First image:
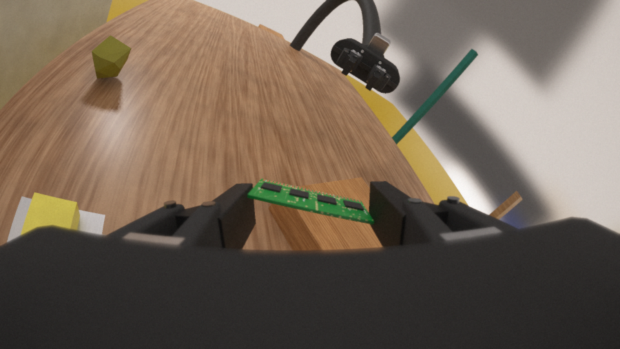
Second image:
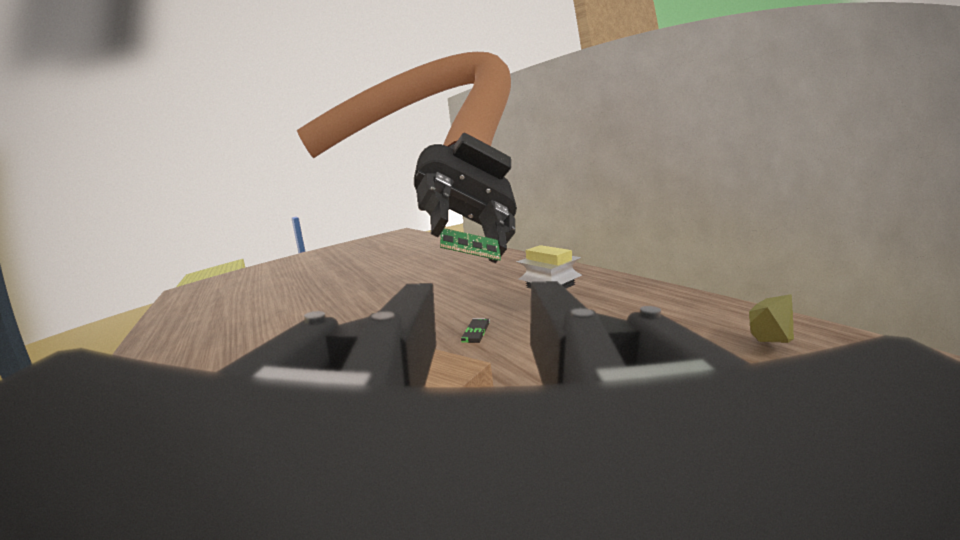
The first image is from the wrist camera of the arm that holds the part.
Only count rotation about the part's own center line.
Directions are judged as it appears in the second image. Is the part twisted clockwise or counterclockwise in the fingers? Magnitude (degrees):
counterclockwise, 14°

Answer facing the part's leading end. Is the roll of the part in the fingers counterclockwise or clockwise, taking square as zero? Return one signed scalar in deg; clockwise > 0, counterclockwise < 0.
-14

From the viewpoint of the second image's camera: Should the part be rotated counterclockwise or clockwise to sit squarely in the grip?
clockwise

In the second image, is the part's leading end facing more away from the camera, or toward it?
toward
